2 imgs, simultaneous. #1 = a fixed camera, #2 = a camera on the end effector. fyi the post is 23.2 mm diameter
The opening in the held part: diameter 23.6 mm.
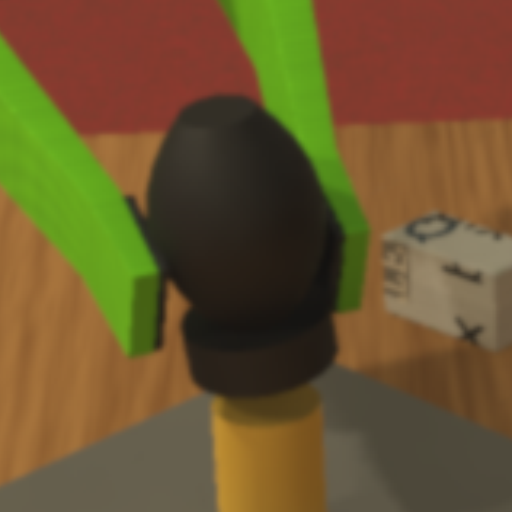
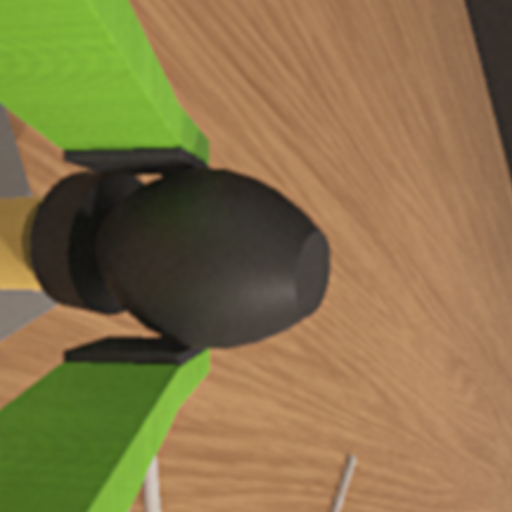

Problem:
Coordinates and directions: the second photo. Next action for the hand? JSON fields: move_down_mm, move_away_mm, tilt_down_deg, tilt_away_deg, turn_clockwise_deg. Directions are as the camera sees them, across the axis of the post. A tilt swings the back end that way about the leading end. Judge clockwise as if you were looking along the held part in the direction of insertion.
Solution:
{"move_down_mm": 0.6, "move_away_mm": 1.5, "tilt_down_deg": -7, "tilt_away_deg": 0, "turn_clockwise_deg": 0}
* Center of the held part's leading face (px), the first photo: [264, 360]
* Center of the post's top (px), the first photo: [266, 401]
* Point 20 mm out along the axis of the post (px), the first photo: [261, 316]
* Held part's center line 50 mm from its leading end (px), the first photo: [224, 149]
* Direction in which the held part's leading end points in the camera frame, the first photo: [0.11, 0.90, 0.43]
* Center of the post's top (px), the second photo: [59, 242]
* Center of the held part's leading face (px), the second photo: [82, 239]
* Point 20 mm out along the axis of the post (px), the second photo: [124, 241]
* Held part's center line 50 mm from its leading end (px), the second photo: [272, 267]
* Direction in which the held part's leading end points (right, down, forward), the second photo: [-0.86, -0.12, 0.49]
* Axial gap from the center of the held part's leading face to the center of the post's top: 8.9 mm
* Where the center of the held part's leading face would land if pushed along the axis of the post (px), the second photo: [55, 240]
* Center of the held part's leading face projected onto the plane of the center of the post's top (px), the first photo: [266, 398]
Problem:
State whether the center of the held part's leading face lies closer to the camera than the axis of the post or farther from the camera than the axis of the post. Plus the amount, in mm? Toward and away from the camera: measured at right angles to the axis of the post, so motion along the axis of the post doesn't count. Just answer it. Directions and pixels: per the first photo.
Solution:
Farther, 1.6 mm
